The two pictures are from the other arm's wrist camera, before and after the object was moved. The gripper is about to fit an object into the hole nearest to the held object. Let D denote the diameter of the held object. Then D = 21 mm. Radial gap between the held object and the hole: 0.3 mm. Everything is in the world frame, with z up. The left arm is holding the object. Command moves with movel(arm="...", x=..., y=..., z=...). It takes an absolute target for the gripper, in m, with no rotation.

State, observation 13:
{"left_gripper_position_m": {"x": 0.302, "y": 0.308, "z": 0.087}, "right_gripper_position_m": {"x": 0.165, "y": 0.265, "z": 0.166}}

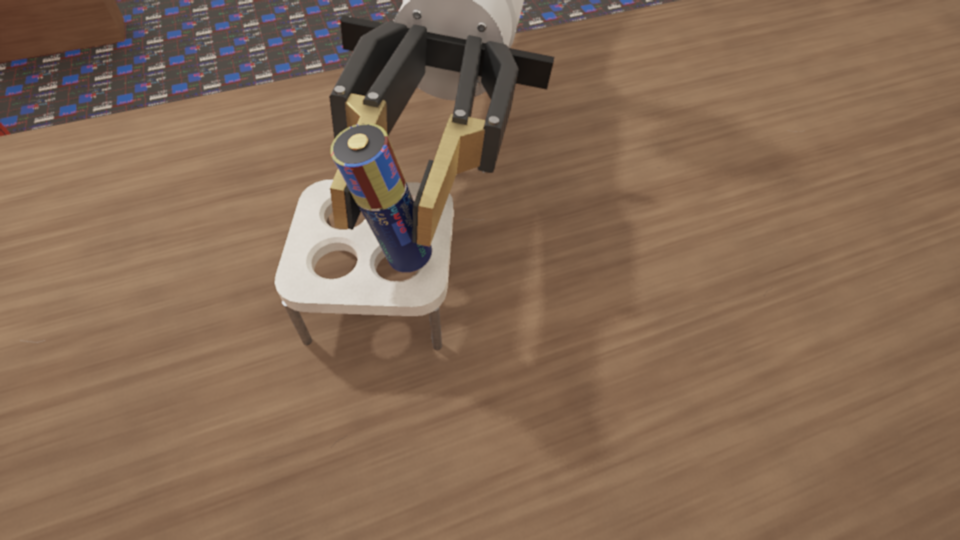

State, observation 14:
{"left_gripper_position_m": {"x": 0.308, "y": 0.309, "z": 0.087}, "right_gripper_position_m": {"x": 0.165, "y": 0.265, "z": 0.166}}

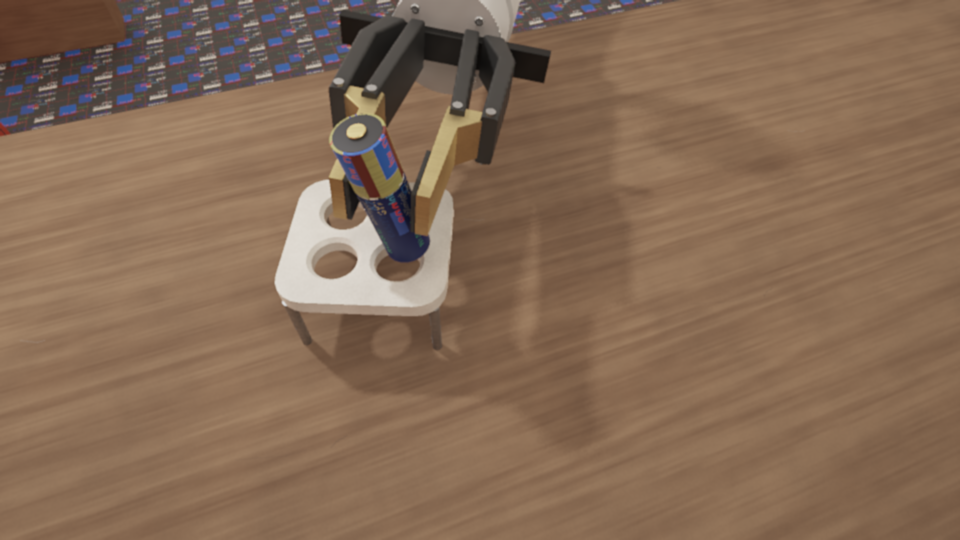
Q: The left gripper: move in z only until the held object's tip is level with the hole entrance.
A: movel(arm="left", x=0.308, y=0.309, z=0.081)
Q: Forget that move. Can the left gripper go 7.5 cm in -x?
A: movel(arm="left", x=0.233, y=0.309, z=0.087)
